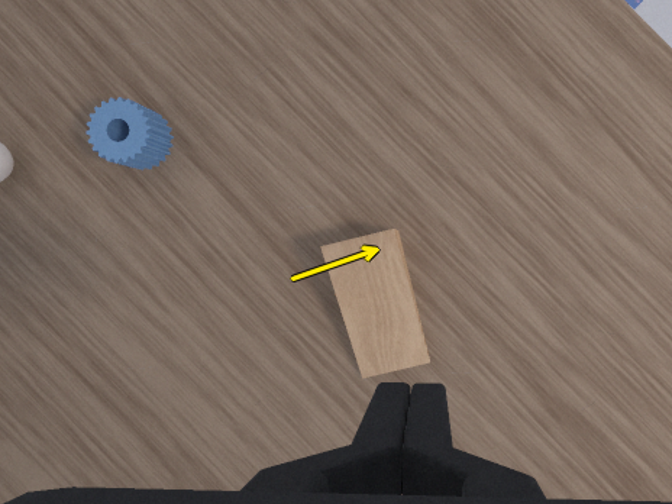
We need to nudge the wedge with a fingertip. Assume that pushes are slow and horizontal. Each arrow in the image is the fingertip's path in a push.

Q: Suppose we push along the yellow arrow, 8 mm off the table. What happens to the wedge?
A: It slides, and turns clockwise by about 40° (seen from above).
